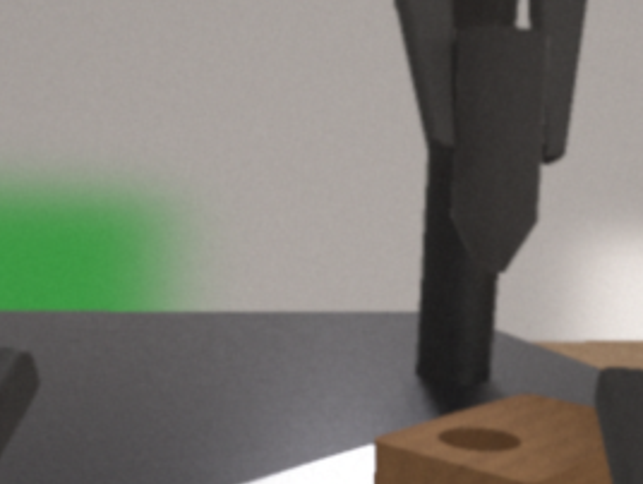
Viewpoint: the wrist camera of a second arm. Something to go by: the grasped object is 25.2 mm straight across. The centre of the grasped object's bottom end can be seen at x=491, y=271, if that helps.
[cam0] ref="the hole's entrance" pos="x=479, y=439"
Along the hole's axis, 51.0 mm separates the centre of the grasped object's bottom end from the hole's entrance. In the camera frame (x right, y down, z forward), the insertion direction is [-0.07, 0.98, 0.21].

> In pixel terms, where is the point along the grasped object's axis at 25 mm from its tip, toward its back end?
x=496, y=184
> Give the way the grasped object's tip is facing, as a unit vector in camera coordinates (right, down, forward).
[-0.05, 0.98, 0.17]
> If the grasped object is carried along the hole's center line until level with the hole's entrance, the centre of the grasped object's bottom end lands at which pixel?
x=479, y=439
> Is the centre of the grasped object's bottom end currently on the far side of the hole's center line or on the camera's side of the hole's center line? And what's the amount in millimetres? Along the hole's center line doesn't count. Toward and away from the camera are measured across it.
Hard to tell from this view: probably between 6.0 mm to the camera's side and 5.0 mm to the far side. A closer look or another angle would help.
